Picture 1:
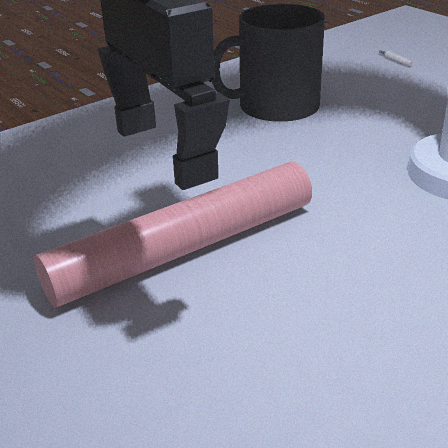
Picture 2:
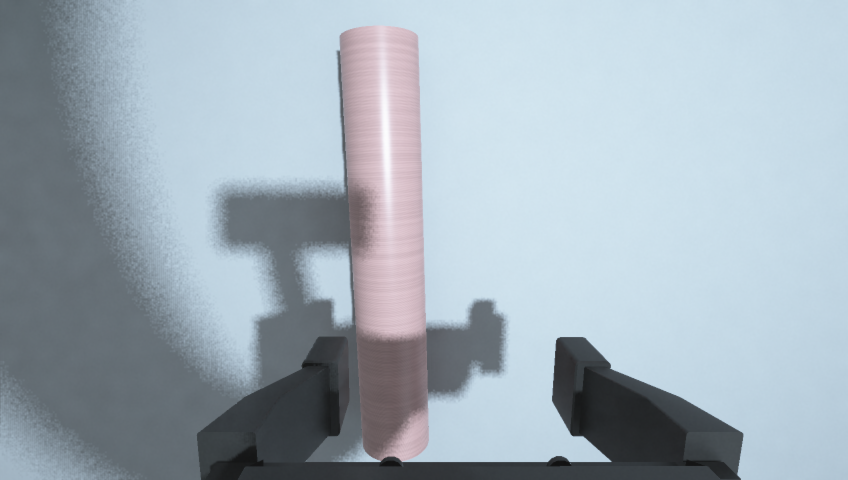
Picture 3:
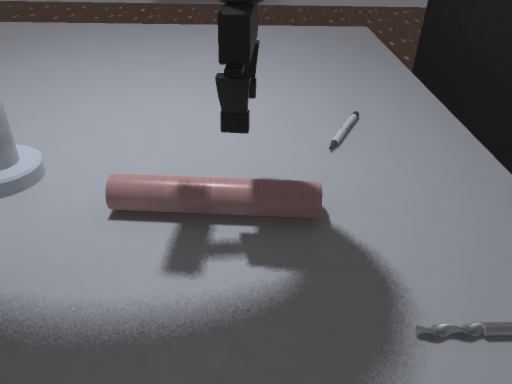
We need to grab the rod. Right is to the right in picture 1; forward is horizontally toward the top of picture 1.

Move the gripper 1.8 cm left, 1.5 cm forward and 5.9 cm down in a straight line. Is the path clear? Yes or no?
Yes
